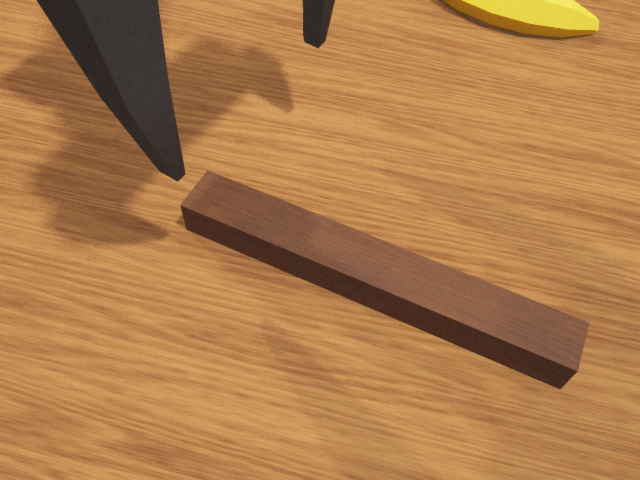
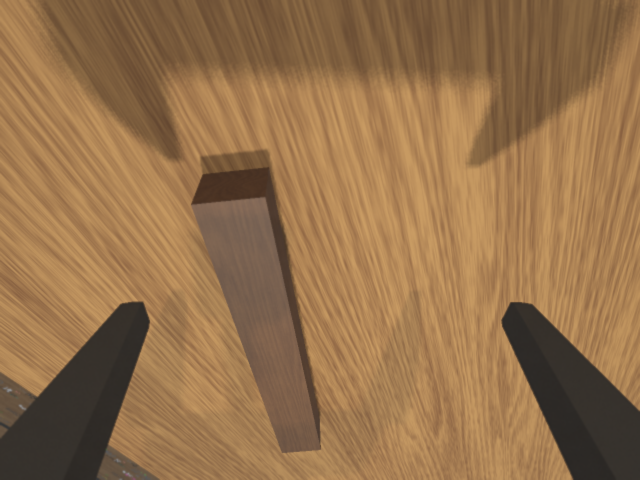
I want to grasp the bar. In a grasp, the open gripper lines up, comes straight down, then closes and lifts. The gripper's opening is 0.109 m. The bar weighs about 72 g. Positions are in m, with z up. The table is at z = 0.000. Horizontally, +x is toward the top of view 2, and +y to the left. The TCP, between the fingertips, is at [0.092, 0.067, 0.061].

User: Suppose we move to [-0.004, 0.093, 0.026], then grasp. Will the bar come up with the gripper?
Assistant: No

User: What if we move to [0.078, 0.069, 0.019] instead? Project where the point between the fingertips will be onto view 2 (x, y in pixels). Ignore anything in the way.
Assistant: [318, 255]
